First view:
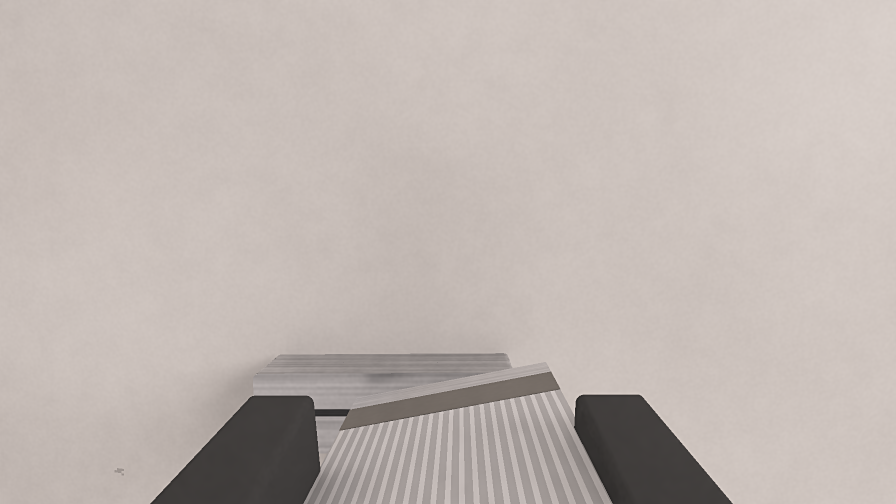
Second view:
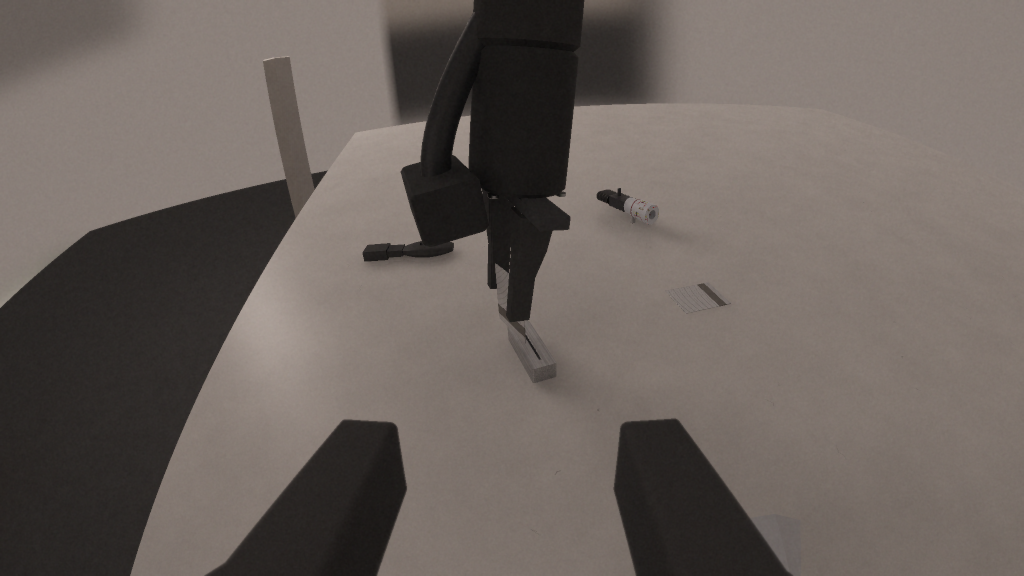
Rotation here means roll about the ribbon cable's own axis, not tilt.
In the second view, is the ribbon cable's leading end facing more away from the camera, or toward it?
Away

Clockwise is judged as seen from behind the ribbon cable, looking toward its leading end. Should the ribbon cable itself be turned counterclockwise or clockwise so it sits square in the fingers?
Clockwise
